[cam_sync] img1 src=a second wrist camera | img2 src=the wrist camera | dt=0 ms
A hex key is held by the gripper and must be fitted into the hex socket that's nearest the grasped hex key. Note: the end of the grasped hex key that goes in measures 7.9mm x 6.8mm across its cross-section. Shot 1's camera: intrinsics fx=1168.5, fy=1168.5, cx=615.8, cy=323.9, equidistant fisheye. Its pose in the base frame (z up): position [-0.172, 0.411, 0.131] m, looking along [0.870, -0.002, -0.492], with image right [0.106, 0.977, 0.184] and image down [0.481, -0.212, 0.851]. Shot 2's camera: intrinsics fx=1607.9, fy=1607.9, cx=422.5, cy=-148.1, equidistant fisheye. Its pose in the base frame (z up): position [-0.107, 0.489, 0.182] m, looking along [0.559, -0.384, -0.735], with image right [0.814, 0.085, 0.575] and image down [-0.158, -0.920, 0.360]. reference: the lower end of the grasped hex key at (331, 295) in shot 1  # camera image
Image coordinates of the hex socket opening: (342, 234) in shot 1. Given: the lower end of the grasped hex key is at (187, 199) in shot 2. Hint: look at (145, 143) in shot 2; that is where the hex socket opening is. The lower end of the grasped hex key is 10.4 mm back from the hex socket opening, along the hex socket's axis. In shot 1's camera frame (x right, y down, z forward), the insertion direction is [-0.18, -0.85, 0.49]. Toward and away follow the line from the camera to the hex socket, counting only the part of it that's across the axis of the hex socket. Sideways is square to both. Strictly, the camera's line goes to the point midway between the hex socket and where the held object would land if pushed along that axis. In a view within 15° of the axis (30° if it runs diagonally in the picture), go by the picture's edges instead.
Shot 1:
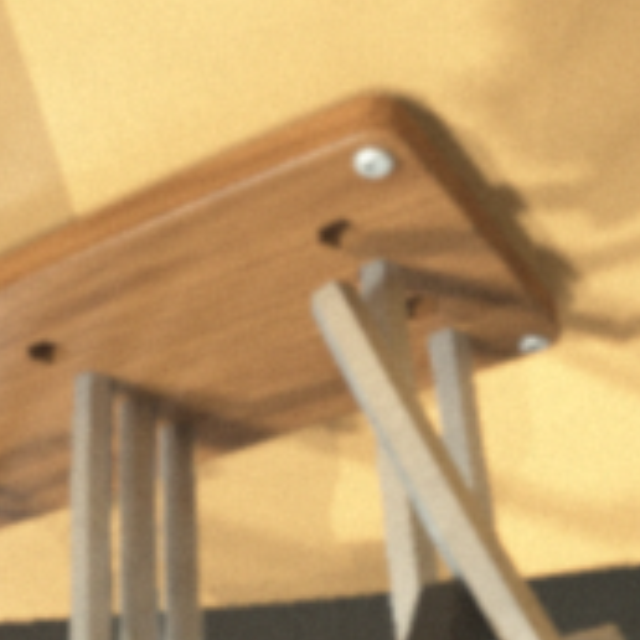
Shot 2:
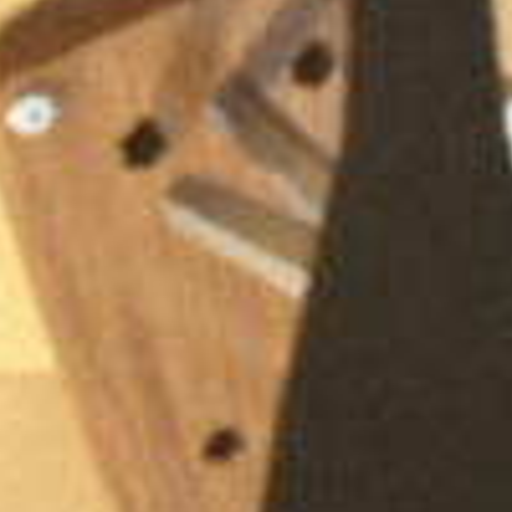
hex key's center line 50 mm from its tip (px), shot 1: (476, 557)
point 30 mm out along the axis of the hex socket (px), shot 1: (355, 403)
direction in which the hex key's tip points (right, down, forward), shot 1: [-0.51, -0.70, 0.50]
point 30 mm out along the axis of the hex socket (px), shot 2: (260, 268)
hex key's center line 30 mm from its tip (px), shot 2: (294, 255)
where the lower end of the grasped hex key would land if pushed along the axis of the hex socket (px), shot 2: (150, 158)
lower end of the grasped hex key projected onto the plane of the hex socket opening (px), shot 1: (328, 240)
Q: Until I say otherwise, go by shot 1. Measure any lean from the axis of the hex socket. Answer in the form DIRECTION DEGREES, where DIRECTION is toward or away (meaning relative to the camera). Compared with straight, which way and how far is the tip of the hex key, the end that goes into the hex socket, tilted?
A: away 9
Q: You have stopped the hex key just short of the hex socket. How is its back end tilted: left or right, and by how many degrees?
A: Right, 19°
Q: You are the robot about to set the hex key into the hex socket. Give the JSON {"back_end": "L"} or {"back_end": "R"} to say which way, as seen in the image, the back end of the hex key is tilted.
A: {"back_end": "R"}
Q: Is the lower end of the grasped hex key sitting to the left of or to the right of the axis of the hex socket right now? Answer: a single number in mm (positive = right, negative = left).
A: -2
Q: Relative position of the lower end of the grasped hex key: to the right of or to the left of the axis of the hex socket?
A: left
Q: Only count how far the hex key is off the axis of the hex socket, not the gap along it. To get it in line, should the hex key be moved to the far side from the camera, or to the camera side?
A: To the camera side, 1 mm.
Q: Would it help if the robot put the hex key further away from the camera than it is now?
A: No
